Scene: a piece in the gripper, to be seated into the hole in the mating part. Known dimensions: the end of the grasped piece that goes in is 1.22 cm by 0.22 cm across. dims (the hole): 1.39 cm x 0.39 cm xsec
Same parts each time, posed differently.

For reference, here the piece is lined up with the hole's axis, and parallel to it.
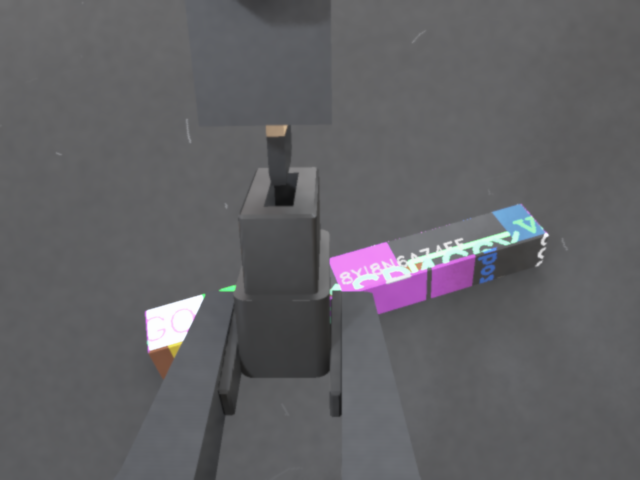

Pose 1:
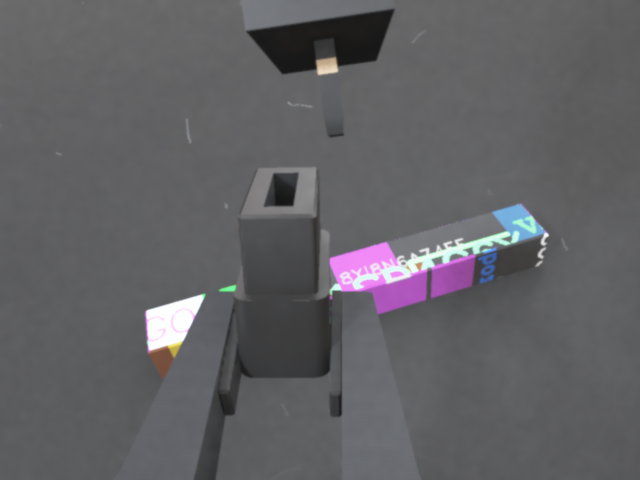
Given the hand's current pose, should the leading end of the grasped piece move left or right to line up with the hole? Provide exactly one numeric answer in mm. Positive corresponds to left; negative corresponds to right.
7.3
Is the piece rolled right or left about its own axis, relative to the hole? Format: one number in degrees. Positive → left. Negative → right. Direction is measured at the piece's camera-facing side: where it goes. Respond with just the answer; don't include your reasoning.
0
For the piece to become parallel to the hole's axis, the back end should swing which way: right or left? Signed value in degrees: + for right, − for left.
6
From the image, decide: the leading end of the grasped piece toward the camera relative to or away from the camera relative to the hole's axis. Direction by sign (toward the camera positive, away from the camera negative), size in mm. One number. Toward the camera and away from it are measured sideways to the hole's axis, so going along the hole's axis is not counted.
6.3
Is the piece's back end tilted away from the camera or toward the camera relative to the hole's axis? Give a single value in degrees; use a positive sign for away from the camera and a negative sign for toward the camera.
16
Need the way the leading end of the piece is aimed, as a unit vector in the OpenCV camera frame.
[0.13, 0.98, 0.15]

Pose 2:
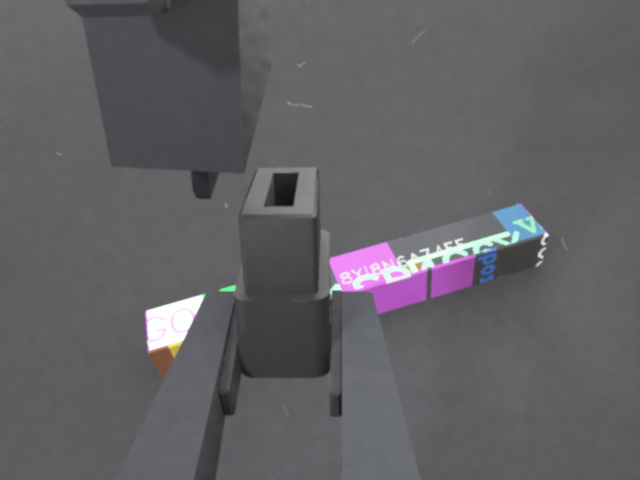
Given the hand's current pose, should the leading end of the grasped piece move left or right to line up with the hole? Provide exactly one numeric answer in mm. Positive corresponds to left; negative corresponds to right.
-9.9
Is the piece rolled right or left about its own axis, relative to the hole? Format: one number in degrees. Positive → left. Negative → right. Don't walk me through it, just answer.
0
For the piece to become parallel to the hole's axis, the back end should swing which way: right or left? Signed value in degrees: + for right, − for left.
-2
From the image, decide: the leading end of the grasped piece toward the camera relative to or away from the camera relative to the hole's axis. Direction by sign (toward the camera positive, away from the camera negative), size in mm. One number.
-1.7
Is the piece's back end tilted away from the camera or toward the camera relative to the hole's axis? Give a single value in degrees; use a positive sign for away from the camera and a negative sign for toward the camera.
-12
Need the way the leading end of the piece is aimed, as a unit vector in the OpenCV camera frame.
[-0.05, 0.80, 0.60]

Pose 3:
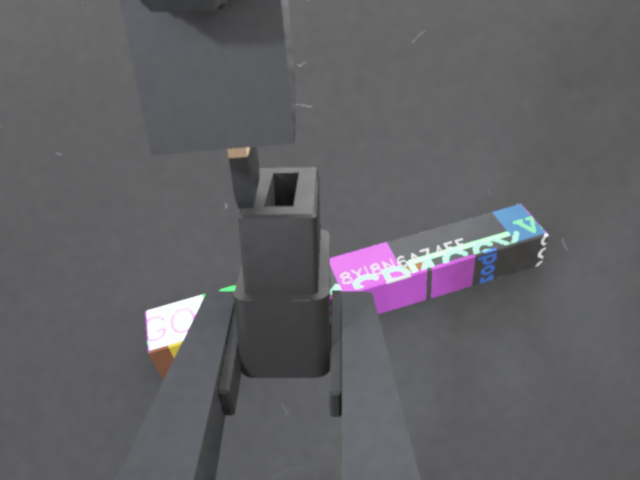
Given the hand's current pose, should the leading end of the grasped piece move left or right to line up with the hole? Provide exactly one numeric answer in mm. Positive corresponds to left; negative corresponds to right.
-4.5
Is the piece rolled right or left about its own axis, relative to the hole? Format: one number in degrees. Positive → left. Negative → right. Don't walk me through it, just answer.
-3
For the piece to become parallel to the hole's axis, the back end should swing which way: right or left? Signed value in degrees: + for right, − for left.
3
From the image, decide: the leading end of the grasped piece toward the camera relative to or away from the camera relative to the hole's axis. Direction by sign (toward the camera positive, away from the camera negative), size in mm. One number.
4.8
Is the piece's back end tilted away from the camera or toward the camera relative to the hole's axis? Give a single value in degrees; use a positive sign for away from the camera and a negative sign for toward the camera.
0
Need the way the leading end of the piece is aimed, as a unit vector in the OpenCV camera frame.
[0.08, 0.90, 0.42]

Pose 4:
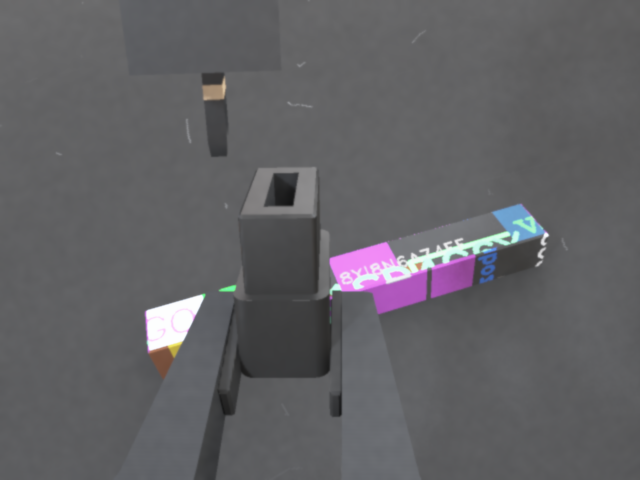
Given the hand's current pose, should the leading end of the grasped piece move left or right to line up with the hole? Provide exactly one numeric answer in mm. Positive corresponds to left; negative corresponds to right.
-7.8
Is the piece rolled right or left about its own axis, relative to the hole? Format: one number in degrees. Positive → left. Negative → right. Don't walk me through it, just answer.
-9
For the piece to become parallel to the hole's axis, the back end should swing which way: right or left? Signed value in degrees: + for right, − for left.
0
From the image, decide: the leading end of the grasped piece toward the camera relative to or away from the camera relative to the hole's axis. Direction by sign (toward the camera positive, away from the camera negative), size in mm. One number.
4.1
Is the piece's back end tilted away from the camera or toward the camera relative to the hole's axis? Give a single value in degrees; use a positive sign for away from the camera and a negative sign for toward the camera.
4
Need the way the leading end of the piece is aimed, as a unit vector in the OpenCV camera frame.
[0.02, 0.93, 0.36]

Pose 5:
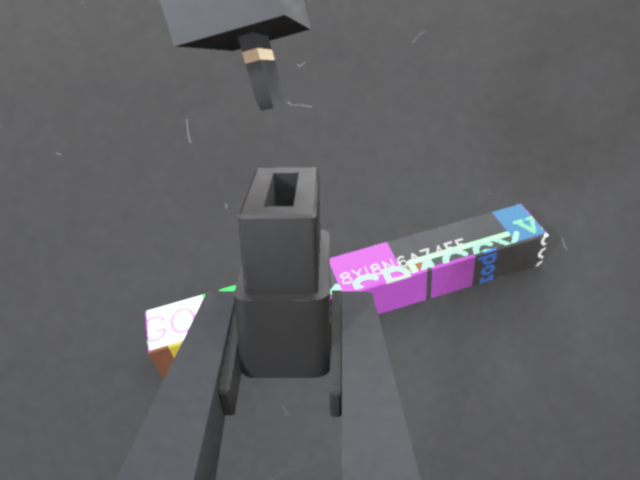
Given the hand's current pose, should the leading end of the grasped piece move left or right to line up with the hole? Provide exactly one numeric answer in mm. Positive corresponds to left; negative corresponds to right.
-0.7
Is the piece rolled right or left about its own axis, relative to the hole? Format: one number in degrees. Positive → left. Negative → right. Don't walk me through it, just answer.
3
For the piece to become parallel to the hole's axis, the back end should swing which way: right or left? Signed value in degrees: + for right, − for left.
12
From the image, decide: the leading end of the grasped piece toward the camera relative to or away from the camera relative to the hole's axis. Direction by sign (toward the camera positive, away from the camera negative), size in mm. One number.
-11.1
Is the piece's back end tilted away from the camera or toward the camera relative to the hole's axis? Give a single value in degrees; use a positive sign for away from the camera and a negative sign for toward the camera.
10
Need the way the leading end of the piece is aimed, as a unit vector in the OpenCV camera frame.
[0.25, 0.93, 0.27]

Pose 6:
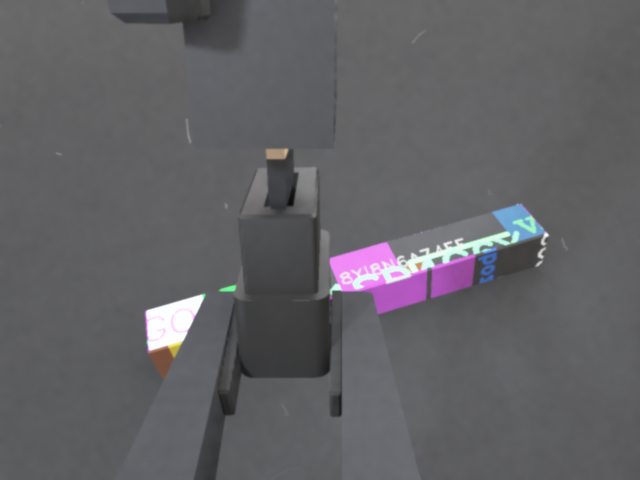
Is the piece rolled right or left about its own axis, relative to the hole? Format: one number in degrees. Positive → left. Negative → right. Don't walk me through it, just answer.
1
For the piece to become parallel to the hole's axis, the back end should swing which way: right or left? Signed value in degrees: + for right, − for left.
-1
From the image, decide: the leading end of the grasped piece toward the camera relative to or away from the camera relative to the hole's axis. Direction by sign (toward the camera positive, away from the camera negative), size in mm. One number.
3.9
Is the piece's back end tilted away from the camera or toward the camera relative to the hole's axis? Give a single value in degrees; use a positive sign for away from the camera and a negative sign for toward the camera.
2
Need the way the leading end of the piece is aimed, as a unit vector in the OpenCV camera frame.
[0.01, 0.92, 0.39]

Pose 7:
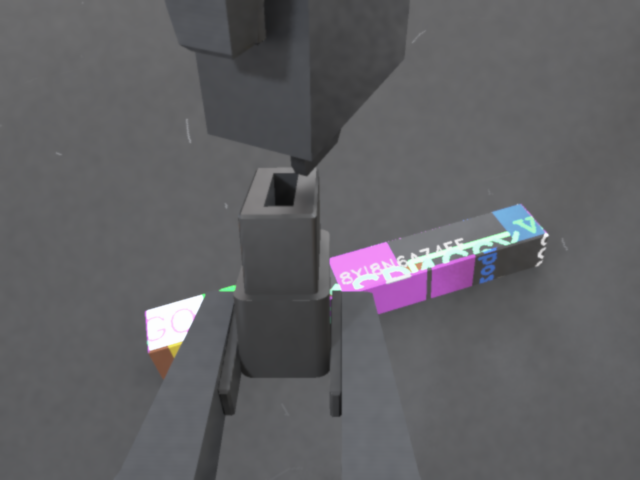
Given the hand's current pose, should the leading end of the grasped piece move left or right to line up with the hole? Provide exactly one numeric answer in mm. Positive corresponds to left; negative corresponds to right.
5.2
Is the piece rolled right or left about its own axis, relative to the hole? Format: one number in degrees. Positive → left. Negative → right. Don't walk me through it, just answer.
25
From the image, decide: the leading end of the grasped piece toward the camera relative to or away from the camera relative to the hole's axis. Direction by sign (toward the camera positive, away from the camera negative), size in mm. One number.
-5.9
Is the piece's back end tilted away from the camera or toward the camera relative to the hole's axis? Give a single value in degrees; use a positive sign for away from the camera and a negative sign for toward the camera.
-16
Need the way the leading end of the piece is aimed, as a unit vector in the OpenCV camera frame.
[0.00, 0.76, 0.65]
